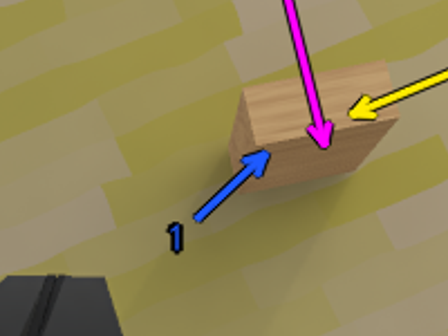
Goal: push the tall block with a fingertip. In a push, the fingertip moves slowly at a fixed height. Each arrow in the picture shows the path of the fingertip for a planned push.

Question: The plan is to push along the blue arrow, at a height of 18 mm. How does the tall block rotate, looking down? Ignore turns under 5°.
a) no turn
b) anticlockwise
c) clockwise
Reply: c
